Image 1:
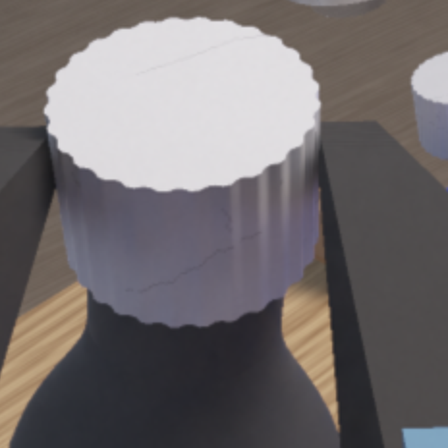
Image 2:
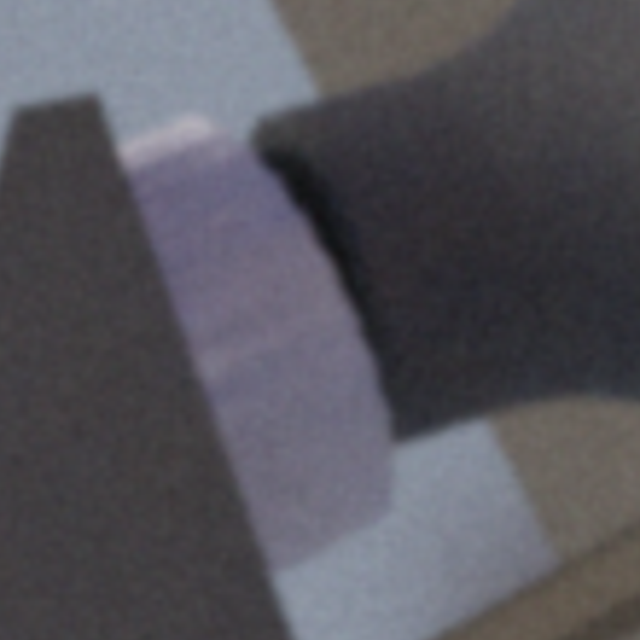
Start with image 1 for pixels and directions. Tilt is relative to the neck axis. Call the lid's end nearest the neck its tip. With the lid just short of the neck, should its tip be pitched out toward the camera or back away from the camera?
Out toward the camera
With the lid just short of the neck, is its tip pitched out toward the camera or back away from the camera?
Back away from the camera
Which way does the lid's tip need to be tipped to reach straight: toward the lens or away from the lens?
Toward the lens, by 6°.
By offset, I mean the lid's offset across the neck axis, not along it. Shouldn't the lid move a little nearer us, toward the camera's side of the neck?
No
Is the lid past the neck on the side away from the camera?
No
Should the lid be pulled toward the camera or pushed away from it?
pushed
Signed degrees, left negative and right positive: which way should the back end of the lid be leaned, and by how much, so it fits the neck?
+5°
